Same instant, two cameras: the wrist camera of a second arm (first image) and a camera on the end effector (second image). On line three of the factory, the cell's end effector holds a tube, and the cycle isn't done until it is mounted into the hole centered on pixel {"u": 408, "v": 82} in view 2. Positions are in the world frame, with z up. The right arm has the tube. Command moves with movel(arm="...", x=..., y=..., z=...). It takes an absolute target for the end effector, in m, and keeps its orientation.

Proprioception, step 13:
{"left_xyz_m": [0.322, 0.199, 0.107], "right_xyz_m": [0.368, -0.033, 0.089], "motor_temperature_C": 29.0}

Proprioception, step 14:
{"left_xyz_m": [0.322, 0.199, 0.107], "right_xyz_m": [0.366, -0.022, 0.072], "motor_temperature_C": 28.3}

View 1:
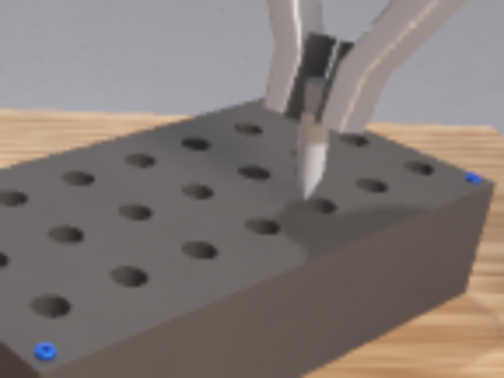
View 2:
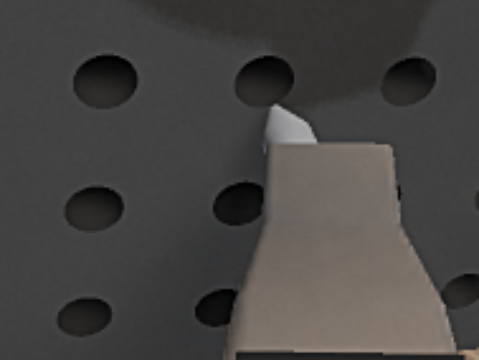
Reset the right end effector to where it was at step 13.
movel(arm="right", x=0.368, y=-0.033, z=0.089)
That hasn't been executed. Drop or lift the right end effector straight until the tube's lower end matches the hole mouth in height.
movel(arm="right", x=0.366, y=-0.022, z=0.070)
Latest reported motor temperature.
28.3 C
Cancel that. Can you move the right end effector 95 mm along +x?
movel(arm="right", x=0.461, y=-0.022, z=0.072)
